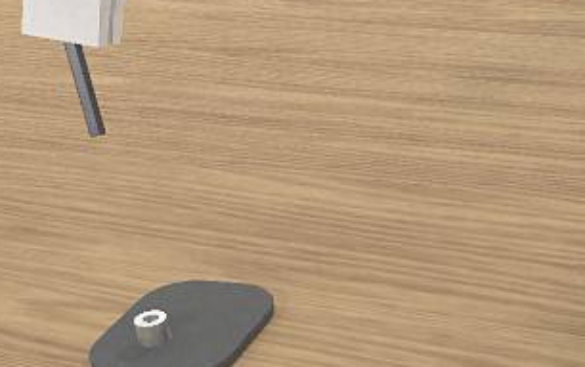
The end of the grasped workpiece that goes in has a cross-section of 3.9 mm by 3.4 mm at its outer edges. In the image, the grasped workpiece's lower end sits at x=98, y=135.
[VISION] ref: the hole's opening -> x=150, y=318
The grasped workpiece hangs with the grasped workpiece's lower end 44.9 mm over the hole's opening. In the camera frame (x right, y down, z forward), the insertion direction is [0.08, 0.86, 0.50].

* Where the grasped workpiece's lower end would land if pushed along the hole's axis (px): x=138, y=307
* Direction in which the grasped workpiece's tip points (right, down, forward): [0.20, 0.94, 0.26]

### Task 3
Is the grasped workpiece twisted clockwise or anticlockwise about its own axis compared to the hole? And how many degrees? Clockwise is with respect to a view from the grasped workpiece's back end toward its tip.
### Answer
Unclear from this view: somewhere between 15 deg clockwise and 36 deg anticlockwise. I'd look again from closer, or from another side.

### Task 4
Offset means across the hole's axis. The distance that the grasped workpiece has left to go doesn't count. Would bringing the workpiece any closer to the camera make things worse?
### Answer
No

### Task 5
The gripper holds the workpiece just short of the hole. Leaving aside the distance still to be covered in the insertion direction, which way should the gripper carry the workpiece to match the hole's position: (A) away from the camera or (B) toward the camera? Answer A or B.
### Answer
B
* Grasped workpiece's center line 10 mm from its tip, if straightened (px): x=88, y=93

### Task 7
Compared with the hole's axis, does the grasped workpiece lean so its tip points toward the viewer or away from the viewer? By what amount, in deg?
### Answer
16 deg toward

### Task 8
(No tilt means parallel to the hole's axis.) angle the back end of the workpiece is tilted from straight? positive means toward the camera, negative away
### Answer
-16°
